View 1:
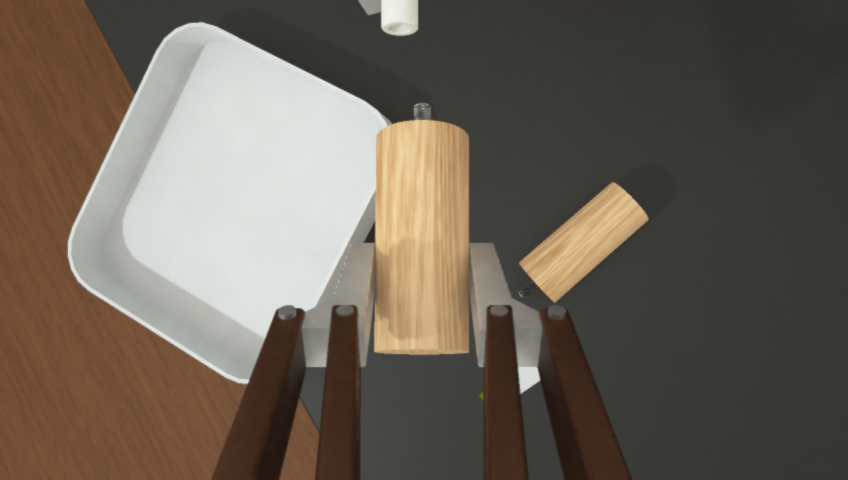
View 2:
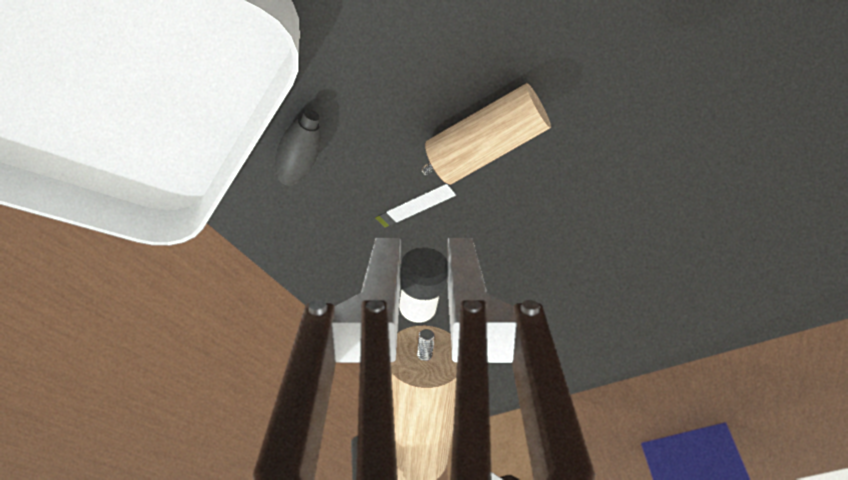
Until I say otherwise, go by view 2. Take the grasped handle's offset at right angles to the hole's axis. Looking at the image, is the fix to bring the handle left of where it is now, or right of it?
The fix is to bring it left.

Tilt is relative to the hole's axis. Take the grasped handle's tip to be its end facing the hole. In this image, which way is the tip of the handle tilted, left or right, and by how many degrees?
Left, 5 degrees

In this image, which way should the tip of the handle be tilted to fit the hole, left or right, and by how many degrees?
Right, 5 degrees

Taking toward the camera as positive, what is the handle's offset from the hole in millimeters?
-7 mm

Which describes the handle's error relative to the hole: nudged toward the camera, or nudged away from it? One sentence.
It's nudged away from the camera.

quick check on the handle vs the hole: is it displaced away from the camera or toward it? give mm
away from the camera, 7 mm

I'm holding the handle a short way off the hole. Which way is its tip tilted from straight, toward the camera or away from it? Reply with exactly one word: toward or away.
away

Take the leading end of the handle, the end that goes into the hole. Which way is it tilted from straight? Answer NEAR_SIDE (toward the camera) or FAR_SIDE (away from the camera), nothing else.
FAR_SIDE
